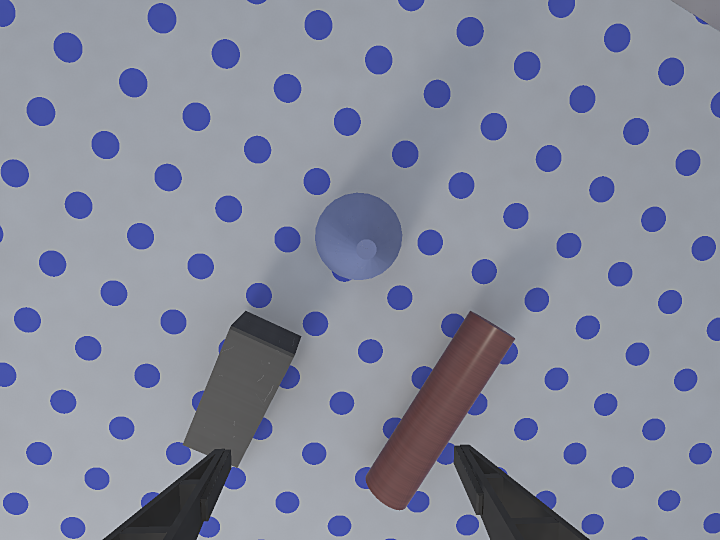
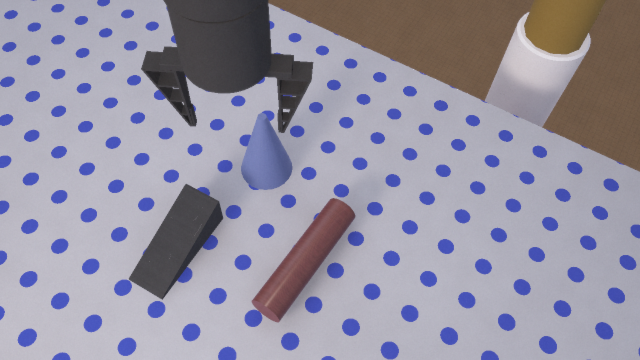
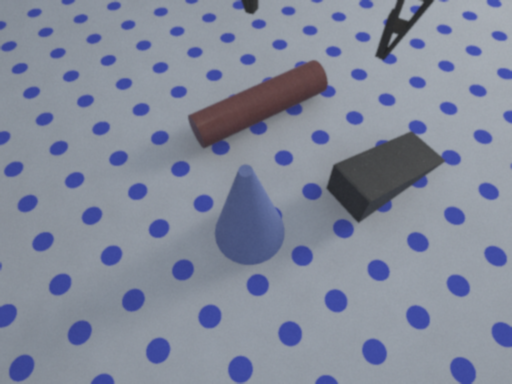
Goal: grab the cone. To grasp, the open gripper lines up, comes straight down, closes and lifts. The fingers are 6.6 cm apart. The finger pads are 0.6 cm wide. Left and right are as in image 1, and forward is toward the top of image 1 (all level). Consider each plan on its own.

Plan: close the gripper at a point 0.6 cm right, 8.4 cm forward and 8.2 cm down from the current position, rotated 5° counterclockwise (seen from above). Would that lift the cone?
No

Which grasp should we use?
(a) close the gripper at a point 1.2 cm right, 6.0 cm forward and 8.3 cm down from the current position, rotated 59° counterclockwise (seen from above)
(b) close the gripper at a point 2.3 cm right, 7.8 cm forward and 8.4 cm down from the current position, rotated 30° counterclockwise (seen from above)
(a)

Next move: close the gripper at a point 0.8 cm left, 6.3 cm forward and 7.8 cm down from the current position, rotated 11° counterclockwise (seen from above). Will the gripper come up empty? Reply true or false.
true
